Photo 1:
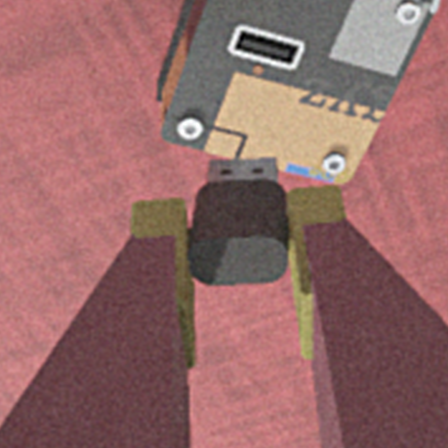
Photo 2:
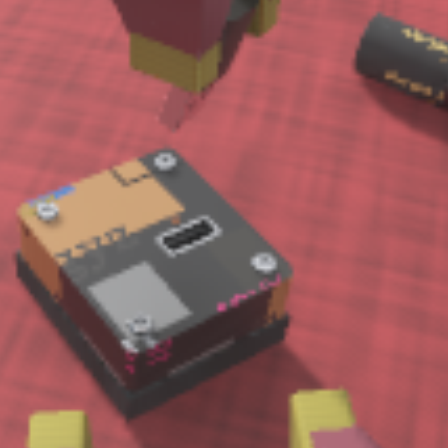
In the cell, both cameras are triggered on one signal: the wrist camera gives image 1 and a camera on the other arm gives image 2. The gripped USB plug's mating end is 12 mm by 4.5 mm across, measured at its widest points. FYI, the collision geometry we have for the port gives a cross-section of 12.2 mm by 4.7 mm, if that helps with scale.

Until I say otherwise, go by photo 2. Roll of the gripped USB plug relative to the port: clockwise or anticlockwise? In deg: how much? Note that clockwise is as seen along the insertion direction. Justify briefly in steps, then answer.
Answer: Across its tip, its midline runs from (172, 108) to (189, 120)
Matched to the port, that would run from (175, 106) to (186, 121)
So it's rolled about 22° anticlockwise
Final answer: anticlockwise, 22 degrees
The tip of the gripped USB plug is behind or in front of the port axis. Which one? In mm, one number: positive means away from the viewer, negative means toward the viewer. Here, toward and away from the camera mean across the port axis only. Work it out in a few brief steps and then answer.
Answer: Photo 2: tip at (180, 114), port at (188, 235)
Photo 1: tip at (243, 169), port at (266, 47)
Let g be the gap along the axis, d the offset away from photo 2's camera, and s the offset to the right in photo 2
s ≈ -4.5 mm
In photo 2 it looks 25.3 mm out along the axis: 0.7 g + 0.72 d + 0.01 s = 25.3
In photo 1 it looks -7.2 mm across the axis (right is positive): -0.92 d - 0.4 s = -7.2
Solving: g = 26.1 mm, d = 9.8 mm
Final answer: 9.8
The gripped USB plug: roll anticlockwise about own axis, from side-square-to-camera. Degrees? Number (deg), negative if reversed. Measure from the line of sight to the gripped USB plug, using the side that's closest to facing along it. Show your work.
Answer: Across its tip, its midline runs from (172, 108) to (189, 120)
Square to the camera, that would run from (170, 109) to (190, 118)
So it's rolled about 18° clockwise
Final answer: -18
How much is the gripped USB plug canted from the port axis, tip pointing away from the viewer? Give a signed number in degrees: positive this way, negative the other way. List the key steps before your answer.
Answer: If it were straight, the gripped USB plug would be seen about 52° from end-on
It's seen about 50° from end-on
Its rear end leans 52 - 50 = 2° toward the viewer, so its tip points away from the viewer
Final answer: 2
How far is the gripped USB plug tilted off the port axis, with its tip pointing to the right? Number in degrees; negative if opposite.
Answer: -14
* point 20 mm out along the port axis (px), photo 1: (275, 105)
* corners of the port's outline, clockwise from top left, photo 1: (240, 29), (300, 45), (291, 65), (232, 49)
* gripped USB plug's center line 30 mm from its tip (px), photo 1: (238, 257)
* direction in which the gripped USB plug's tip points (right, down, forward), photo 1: [0.06, -0.37, 0.93]
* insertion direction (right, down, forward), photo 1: [-0.03, -0.57, 0.82]
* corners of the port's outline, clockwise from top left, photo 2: (159, 239), (204, 219), (217, 232), (172, 252)
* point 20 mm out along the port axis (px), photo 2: (196, 169)
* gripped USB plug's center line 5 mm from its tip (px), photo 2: (188, 97)
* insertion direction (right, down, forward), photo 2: [-0.06, 0.62, 0.78]
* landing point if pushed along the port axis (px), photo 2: (172, 203)
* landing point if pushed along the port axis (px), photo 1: (236, 87)
